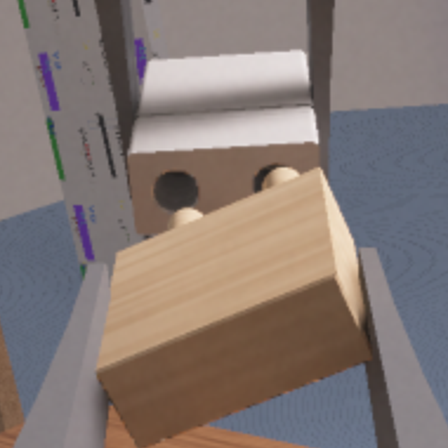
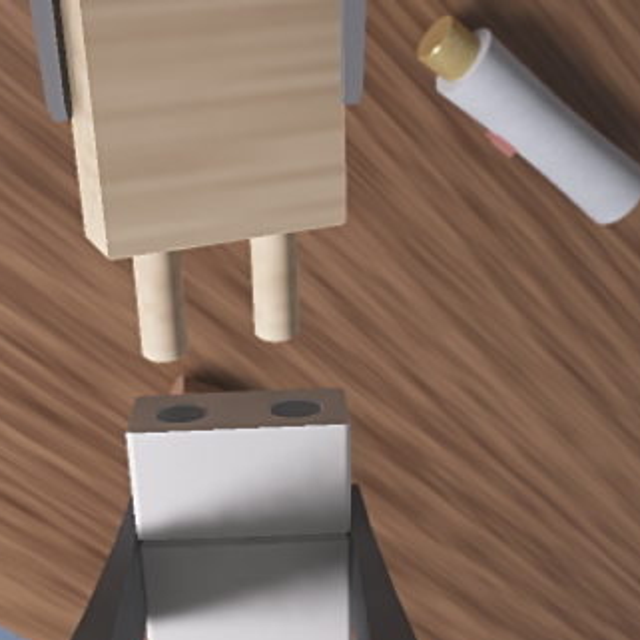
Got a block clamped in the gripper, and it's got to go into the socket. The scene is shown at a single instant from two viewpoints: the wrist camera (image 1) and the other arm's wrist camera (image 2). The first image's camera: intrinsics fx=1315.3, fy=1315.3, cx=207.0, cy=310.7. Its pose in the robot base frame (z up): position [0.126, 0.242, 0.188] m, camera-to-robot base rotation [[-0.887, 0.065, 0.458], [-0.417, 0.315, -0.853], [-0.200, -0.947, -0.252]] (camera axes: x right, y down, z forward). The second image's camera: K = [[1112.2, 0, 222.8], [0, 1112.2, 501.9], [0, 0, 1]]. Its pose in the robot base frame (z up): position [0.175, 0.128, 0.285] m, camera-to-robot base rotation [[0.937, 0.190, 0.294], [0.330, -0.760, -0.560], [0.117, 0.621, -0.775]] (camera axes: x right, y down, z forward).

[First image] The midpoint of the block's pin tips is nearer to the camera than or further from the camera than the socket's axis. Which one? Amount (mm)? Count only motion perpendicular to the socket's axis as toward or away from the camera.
1.6 mm nearer
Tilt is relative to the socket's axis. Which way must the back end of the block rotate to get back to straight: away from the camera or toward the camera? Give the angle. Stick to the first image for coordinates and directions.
Away from the camera, 2°
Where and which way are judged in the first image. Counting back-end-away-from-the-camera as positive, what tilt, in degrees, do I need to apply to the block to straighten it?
2 degrees
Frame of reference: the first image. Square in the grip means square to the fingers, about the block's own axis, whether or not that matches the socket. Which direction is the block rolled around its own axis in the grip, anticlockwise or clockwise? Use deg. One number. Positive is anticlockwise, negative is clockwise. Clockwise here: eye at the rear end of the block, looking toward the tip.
+21
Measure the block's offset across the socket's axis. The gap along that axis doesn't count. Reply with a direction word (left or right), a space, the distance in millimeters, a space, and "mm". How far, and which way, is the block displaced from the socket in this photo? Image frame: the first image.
right 1.5 mm
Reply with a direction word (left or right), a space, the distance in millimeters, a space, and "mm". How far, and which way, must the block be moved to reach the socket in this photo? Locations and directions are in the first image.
left 1.5 mm
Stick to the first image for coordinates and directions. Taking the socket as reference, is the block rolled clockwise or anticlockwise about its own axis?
anticlockwise
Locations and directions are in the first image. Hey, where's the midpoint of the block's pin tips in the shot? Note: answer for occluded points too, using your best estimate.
[234, 205]
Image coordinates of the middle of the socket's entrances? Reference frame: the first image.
[225, 189]
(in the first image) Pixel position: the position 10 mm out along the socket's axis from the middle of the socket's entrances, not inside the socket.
[225, 213]
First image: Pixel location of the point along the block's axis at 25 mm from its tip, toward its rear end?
[234, 270]
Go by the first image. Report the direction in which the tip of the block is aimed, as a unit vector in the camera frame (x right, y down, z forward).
[0.02, -0.44, 0.90]
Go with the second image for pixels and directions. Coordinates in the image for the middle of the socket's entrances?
[238, 409]
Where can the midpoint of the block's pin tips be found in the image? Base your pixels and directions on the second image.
[222, 345]
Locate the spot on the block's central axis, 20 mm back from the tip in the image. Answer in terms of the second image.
[213, 201]
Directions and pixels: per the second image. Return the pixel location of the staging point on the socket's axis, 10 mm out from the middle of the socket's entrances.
[234, 343]
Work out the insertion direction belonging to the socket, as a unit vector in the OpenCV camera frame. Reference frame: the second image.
[0.06, 0.90, 0.44]
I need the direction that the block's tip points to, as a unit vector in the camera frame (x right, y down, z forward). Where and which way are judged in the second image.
[0.06, 0.88, 0.47]
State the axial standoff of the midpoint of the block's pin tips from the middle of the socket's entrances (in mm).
10.3
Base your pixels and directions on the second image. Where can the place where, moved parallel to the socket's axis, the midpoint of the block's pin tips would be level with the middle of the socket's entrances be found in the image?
[226, 413]
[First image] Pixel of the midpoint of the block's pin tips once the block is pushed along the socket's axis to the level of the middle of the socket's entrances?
[235, 180]
